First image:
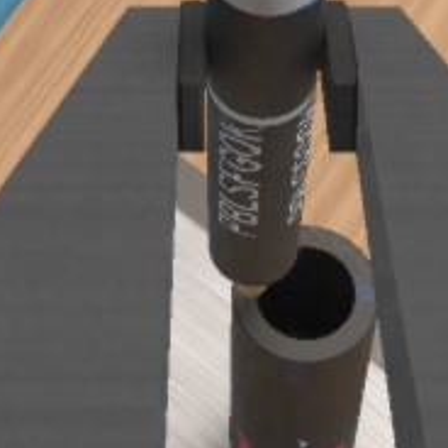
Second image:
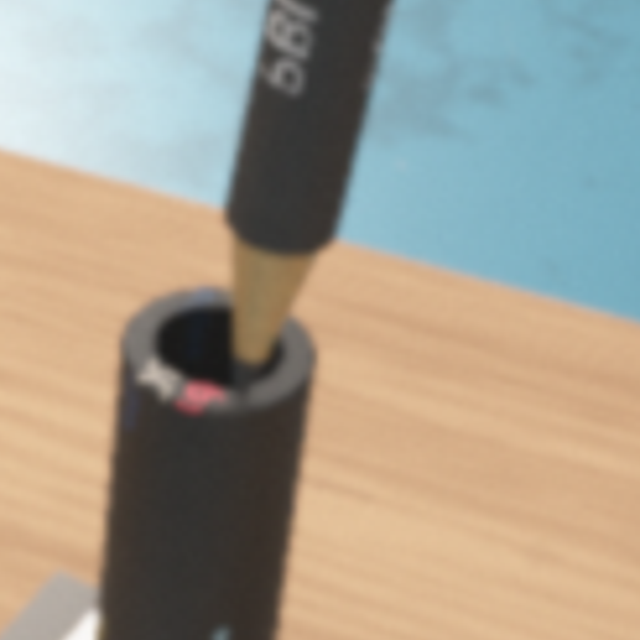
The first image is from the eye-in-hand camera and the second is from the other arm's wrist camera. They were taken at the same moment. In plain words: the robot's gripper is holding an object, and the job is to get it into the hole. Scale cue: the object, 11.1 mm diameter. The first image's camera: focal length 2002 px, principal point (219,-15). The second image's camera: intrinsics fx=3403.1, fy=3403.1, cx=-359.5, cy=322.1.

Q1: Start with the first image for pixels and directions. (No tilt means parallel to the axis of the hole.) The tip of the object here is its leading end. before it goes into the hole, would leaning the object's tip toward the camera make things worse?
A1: no
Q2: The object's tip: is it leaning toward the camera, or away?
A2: away
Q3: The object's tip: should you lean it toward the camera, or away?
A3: toward
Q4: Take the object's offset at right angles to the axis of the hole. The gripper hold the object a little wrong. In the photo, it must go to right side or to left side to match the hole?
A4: Right side
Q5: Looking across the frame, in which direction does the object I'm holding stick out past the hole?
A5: To the left.
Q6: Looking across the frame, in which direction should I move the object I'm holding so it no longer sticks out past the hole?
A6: To the right.
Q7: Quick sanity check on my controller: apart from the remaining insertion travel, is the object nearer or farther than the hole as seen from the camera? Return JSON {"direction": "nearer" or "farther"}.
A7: {"direction": "nearer"}
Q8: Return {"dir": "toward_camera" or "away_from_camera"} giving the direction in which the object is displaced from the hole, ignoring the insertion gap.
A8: {"dir": "toward_camera"}
